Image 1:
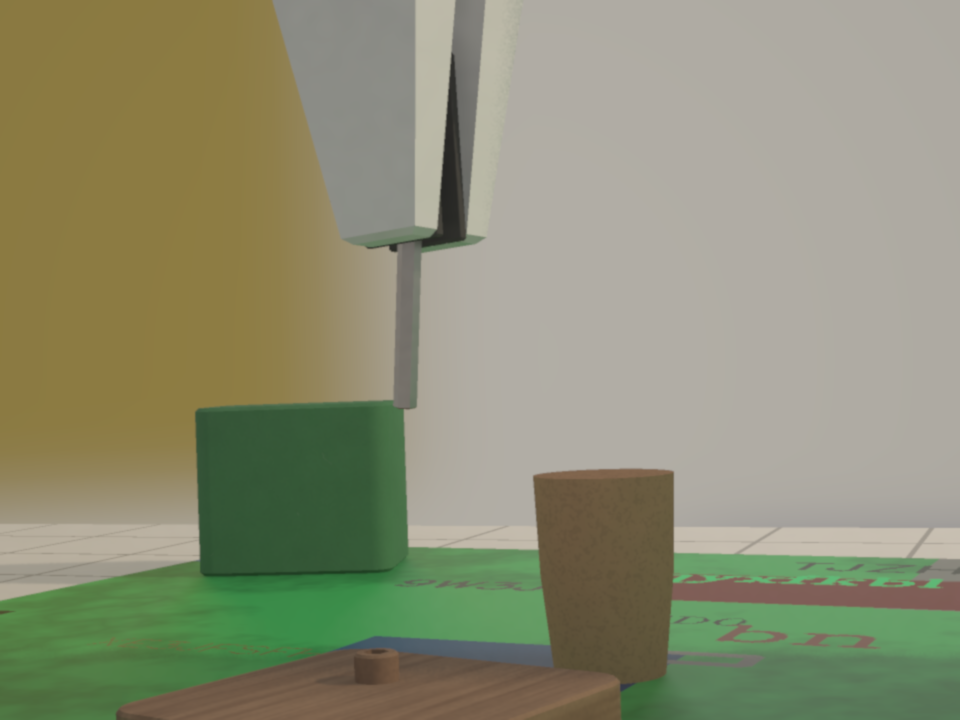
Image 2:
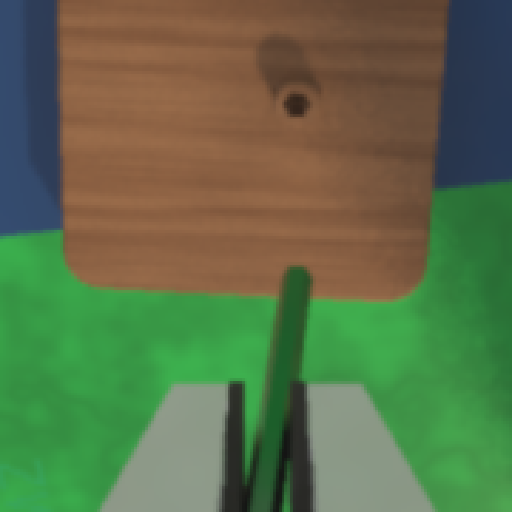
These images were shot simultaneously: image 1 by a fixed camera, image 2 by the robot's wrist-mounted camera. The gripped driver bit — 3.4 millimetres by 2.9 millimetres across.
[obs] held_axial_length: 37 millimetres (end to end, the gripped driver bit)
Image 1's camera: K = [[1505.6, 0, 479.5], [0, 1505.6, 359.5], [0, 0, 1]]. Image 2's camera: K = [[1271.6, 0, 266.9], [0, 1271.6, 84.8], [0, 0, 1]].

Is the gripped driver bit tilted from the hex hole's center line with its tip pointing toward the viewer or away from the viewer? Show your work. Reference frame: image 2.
Tip at [297, 276]
30 mm back along its center line: [266, 483]
If it were straight, that would be at [293, 447]
The difference has a component of 39.3 px away from the viewer
At about 9.71 px/mm, that's 39.3 / 9.71 = 4.0 mm
Its rear end leans asin(4.0 / 30) = 8° that way, so its tip points toward the viewer
=> Toward
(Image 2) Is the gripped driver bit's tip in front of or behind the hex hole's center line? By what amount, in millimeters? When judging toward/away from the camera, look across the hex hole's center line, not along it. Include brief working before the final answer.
Image 2: tip at [297, 276], hex hole at [297, 104]
Image 1: tip at [405, 407], hex hole at [376, 651]
Let g be the gap along the axis, d the offset away from image 2's camera, and s the offset to the right in image 2
s ≈ 0.7 mm
In image 2 it looks 18.4 mm out along the axis: 0.36 g + 0.93 d - 0.01 s = 18.4
In image 1 it looks 33.7 mm out along the axis: 0.98 g - 0.11 d + 0.14 s = 33.7
Solving: g = 35.0 mm, d = 6.2 mm
=> Behind, 6.2 mm
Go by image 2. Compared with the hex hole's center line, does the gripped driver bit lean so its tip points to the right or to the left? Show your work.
Tip at [297, 276]
30 mm back along its center line: [266, 483]
If it were straight, that would be at [293, 447]
The difference has a component of 25.5 px to the left
At about 11.64 px/mm, that's 25.5 / 11.64 = 2.2 mm
Its rear end leans asin(2.2 / 30) = 4° that way, so its tip points to the right
=> Right
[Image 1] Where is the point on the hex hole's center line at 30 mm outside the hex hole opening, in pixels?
[369, 442]
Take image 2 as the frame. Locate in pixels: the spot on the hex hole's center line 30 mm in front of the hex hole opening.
[293, 203]
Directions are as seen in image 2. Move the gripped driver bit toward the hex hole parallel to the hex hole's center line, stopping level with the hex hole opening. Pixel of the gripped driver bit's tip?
[300, 148]
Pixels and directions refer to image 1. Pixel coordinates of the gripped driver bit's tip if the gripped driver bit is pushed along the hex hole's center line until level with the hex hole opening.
[413, 654]
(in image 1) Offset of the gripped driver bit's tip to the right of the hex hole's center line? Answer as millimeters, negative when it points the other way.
+5.3
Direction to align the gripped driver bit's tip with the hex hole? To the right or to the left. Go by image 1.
Left
